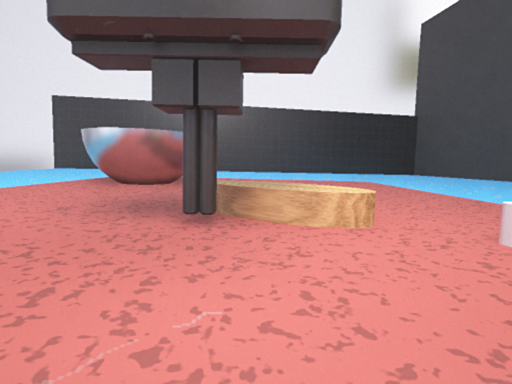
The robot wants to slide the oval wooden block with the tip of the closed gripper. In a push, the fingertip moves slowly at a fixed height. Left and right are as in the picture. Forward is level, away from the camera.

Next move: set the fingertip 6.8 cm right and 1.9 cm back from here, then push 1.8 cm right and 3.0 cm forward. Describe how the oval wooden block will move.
It slides, and turns counterclockwise by about 20° (seen from above).
